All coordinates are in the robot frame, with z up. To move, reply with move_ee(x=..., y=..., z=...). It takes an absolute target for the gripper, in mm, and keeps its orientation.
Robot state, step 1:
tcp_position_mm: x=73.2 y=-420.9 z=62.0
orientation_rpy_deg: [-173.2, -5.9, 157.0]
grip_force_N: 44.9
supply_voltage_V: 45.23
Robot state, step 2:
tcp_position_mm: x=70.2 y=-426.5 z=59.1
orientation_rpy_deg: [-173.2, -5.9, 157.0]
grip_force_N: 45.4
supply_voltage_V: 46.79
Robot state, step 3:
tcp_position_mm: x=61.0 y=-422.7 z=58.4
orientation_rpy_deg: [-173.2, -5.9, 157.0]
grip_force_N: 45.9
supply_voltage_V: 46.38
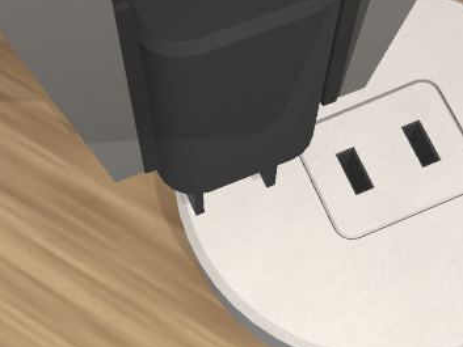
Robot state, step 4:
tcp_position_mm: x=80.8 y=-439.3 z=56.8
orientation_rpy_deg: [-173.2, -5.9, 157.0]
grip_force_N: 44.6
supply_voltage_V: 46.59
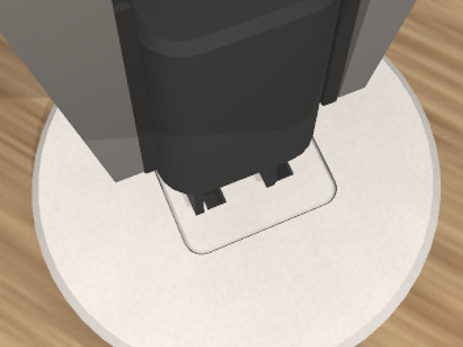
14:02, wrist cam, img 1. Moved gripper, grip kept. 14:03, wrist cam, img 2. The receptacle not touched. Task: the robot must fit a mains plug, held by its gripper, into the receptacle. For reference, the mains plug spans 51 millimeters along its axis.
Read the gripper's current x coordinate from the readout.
80.8

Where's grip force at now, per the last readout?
44.6 N

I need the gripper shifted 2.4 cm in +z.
move_ee(x=80.8, y=-439.3, z=80.8)

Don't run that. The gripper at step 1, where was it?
x=73.2 y=-420.9 z=62.0
